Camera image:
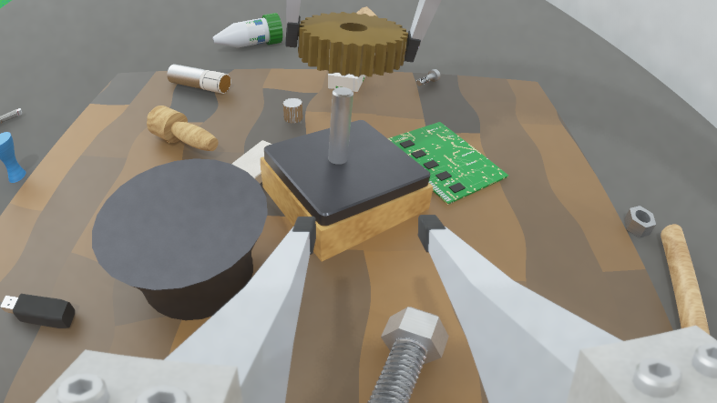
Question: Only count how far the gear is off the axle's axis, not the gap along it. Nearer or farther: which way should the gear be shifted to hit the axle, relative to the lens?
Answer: Nearer
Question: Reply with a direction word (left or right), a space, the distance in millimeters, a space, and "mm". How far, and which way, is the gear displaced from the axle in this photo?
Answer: right 2.7 mm
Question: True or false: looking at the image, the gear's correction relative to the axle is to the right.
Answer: False
